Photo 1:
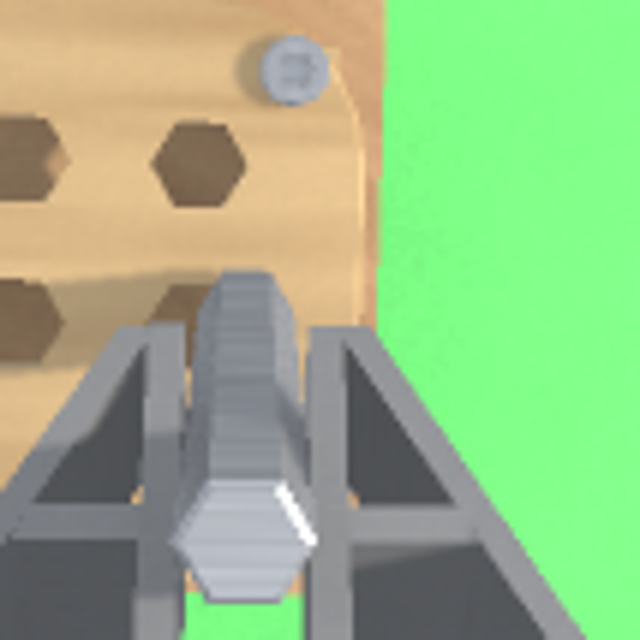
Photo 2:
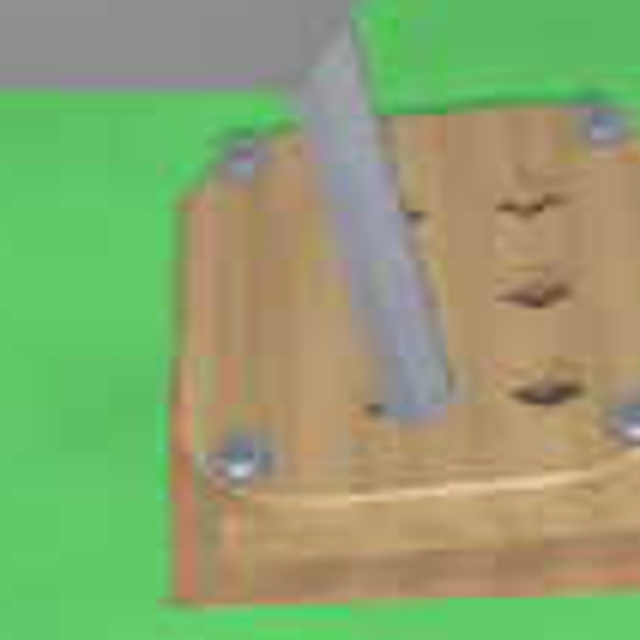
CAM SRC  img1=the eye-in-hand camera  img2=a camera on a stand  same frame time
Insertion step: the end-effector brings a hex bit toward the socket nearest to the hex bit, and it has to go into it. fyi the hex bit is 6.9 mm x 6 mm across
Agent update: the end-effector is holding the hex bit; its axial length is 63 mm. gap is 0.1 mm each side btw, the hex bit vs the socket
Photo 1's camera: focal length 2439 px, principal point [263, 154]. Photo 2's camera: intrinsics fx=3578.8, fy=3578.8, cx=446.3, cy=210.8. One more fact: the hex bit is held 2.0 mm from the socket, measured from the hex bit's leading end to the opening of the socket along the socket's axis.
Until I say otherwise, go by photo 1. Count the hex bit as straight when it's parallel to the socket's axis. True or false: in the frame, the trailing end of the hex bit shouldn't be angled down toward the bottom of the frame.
True
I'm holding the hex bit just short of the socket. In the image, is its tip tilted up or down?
Up
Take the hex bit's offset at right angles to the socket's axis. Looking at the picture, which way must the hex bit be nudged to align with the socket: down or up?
Down
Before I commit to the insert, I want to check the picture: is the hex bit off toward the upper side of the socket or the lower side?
It's off toward the upper side in the picture.
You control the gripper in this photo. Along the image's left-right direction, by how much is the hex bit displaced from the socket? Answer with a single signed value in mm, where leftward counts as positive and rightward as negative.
-4 mm
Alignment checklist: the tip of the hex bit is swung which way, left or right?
right
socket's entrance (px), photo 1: [193, 327]
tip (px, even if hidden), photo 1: [246, 310]
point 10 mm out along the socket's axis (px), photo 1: [196, 336]
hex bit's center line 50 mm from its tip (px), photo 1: [244, 476]
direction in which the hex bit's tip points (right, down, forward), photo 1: [-0.01, -0.11, 0.99]
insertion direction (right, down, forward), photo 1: [-0.04, 0.01, 1.00]
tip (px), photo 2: [420, 404]
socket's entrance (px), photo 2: [403, 395]
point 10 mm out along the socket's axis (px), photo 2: [390, 302]
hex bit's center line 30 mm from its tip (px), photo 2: [334, 110]
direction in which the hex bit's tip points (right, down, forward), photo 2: [0.22, 0.79, 0.58]
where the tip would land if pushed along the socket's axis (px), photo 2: [422, 422]
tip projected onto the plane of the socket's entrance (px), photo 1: [245, 308]
